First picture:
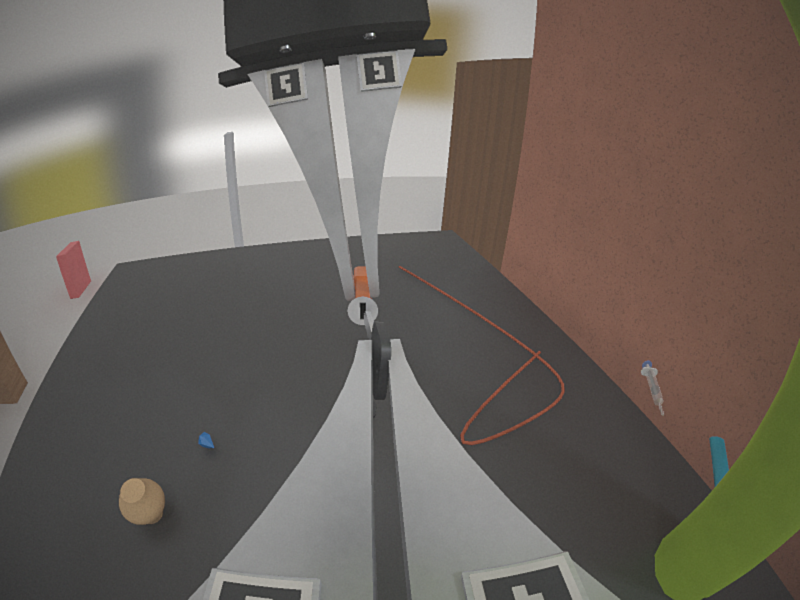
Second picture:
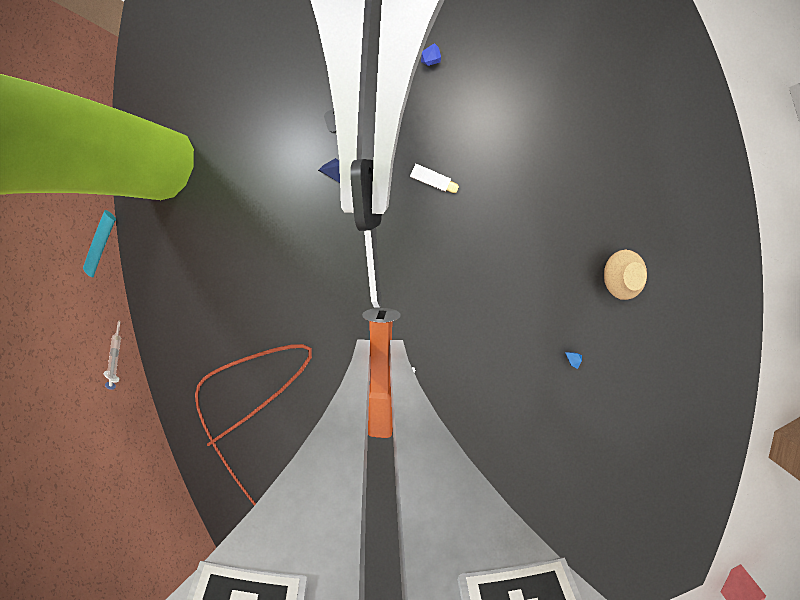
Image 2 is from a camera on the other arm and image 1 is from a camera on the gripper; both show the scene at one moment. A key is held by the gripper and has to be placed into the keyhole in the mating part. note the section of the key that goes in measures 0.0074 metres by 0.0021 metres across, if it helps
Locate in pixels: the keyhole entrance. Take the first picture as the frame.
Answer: (362, 311)

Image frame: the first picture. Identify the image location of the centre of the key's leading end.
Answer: (366, 316)

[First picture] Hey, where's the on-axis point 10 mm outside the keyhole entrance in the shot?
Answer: (362, 319)

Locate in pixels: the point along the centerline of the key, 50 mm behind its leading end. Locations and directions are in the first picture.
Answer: (383, 377)

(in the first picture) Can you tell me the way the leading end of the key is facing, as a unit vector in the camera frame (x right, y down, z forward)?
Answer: [-0.19, -0.34, 0.92]

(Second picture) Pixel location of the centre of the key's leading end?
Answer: (377, 306)

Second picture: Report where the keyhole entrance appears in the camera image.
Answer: (381, 314)

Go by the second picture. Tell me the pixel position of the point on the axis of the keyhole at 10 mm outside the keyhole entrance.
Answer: (381, 287)

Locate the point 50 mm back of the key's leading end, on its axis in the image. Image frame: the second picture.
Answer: (364, 160)

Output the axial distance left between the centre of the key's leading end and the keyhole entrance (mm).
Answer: 2.5 mm

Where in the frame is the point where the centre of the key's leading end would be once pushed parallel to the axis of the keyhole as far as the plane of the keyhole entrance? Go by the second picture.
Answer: (377, 312)

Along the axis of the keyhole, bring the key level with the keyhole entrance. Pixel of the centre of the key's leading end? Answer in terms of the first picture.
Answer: (366, 314)

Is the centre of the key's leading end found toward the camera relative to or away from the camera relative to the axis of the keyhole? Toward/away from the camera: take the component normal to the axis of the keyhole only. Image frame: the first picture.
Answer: Away

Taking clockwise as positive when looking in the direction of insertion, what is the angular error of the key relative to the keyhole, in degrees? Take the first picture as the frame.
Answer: 6°

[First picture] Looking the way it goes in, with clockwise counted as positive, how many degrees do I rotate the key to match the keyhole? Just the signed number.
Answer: -6

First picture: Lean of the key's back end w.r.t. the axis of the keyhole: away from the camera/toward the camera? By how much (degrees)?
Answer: Away, 1°

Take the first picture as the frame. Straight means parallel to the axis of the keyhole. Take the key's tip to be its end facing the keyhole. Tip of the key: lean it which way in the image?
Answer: Right

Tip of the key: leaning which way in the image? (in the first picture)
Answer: Left

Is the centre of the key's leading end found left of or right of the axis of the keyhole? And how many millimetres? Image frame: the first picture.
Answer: Right, 1.6 mm

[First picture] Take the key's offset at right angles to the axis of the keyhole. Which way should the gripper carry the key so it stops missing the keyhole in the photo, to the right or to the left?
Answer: It should carry it to the left.
